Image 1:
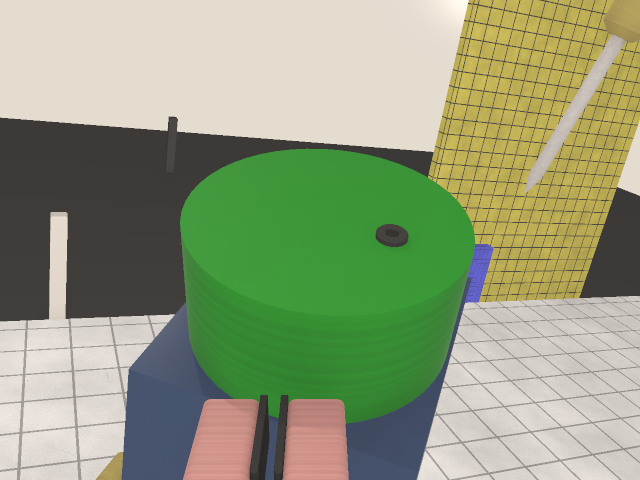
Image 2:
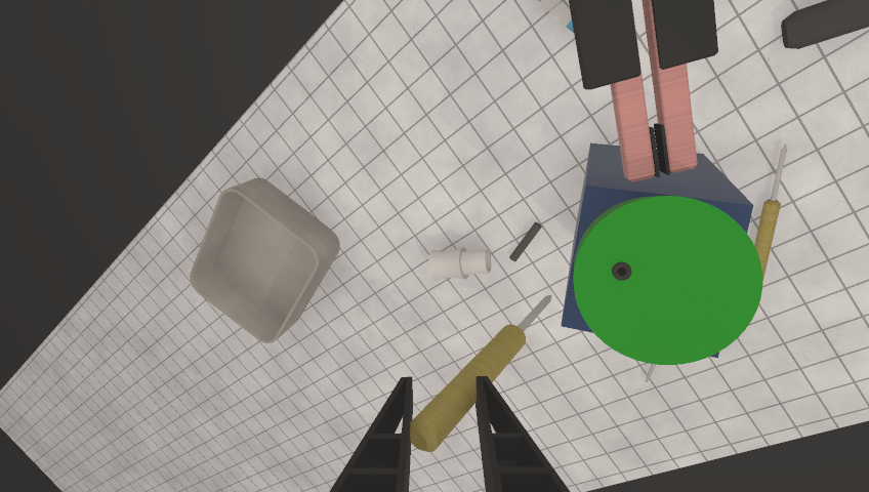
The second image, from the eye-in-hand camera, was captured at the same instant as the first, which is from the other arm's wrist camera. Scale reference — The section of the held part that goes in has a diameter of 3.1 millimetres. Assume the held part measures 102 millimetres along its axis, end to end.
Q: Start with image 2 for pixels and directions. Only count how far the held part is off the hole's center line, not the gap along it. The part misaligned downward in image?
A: Yes
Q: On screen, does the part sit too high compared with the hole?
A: No
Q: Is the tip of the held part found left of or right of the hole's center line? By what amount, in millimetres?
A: 29.1 mm left
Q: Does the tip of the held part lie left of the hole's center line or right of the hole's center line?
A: Left
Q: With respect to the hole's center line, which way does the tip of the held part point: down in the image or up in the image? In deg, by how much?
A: 12° up
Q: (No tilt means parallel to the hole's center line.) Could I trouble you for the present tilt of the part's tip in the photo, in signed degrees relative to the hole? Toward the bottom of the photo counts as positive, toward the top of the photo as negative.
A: -12°
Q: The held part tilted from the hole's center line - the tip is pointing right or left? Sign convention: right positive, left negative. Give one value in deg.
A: 16
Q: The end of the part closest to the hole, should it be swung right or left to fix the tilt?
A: It should be swung left.
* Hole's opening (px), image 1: (392, 232)
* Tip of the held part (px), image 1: (525, 192)
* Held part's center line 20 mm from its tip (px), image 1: (571, 116)
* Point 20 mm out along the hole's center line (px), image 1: (404, 159)
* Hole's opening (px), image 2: (621, 271)
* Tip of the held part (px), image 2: (551, 295)
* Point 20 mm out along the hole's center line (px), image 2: (626, 279)
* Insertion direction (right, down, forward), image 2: [0.30, -0.11, 0.95]
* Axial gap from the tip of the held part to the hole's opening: 11.5 mm
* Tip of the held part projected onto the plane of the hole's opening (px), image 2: (552, 290)
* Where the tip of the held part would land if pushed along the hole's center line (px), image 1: (513, 231)
